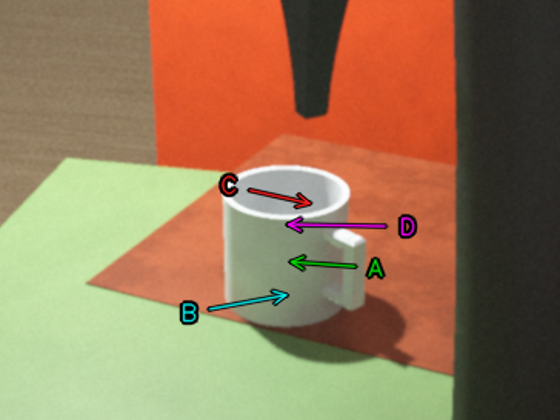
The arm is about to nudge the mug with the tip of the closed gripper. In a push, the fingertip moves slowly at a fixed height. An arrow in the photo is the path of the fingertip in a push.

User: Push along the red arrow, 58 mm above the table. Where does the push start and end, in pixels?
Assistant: From (249, 190) to (309, 203)

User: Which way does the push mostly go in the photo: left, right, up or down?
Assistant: right

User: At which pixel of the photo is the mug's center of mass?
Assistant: (291, 256)

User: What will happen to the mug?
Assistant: It slides, and turns clockwise by about 25° (seen from above).
